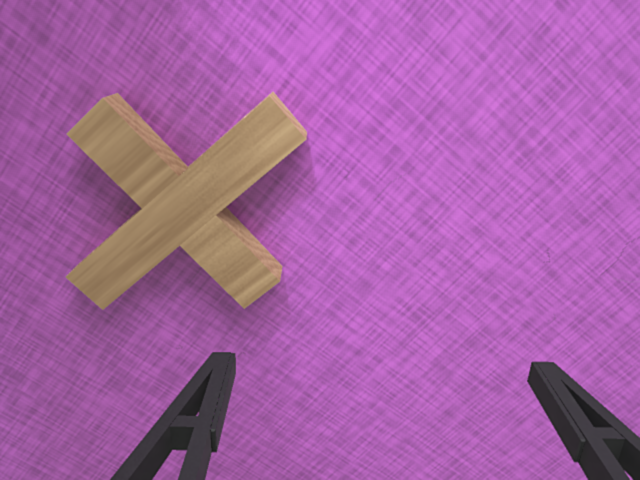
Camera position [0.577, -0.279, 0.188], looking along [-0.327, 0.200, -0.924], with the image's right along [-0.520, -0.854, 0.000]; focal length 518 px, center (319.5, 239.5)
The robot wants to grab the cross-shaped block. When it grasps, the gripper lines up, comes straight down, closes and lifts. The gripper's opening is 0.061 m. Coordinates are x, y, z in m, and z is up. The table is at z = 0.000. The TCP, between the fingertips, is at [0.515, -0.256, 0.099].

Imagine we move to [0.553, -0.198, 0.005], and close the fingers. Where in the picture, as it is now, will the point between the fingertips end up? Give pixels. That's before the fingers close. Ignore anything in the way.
[169, 208]

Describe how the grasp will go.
It's held firmly, and lifts cleanly.

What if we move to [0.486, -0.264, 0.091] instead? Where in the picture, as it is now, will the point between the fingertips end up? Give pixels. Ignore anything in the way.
[468, 418]

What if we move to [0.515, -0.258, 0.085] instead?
[385, 325]

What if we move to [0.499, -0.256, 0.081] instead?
[405, 369]

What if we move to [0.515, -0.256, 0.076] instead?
[372, 310]

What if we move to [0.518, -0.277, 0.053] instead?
[424, 226]
